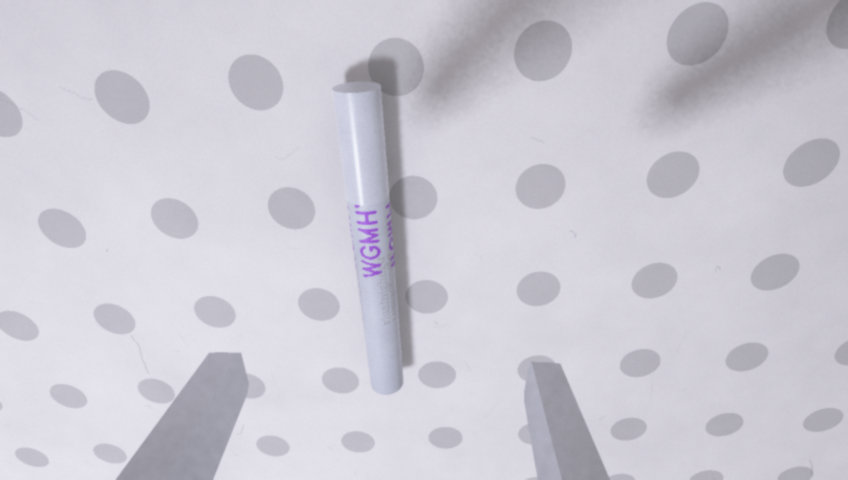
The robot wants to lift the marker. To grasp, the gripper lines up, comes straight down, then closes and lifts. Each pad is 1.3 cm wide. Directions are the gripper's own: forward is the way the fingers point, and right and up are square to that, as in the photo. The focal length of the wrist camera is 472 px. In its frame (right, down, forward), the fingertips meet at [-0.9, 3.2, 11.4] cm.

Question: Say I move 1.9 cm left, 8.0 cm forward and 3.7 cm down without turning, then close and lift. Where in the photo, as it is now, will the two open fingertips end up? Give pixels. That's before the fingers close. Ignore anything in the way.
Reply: [281, 288] and [440, 293]

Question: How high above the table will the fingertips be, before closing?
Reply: 0.8 cm

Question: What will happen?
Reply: It's held firmly, and lifts cleanly.
